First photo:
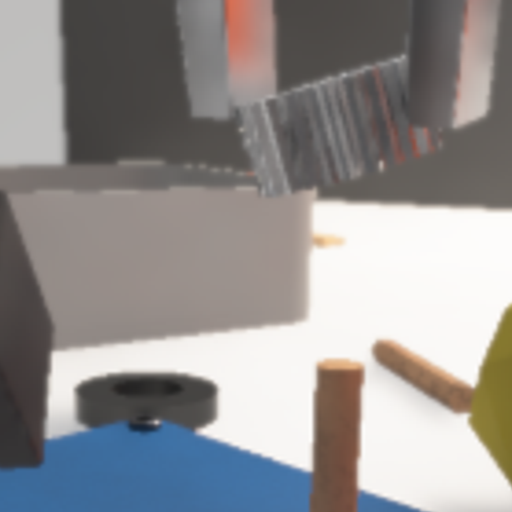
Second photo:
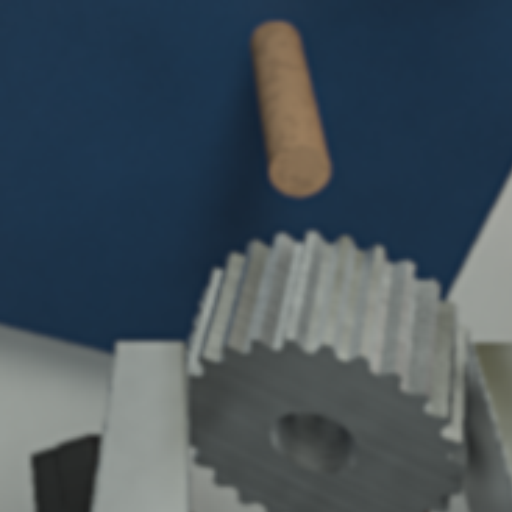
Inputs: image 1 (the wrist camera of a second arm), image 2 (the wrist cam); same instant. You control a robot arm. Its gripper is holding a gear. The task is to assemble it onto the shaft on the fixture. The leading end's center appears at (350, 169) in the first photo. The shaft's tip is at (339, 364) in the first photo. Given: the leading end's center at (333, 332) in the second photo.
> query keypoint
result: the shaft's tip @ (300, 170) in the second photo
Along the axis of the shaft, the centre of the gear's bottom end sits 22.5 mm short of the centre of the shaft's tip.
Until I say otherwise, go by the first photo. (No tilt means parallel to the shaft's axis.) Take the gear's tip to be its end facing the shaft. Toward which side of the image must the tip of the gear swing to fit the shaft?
Left

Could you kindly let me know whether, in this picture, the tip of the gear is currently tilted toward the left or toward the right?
The tip is tilted toward the right.

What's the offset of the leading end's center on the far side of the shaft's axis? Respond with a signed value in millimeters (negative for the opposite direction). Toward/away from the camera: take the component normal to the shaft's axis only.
1

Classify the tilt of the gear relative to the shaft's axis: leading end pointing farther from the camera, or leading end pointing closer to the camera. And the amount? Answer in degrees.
1° farther

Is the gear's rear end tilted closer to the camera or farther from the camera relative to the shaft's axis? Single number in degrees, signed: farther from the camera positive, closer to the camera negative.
-1
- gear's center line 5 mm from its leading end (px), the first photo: (338, 125)
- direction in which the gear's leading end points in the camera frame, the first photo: [0.27, 0.90, 0.33]
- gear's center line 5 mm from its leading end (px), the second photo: (324, 385)
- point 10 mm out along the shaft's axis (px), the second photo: (313, 236)
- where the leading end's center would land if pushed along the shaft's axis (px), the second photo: (300, 165)
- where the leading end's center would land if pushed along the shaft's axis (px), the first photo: (341, 363)

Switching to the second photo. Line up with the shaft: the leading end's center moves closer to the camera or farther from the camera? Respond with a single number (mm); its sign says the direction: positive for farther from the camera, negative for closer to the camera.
1

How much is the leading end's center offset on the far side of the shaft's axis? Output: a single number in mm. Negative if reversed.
-1
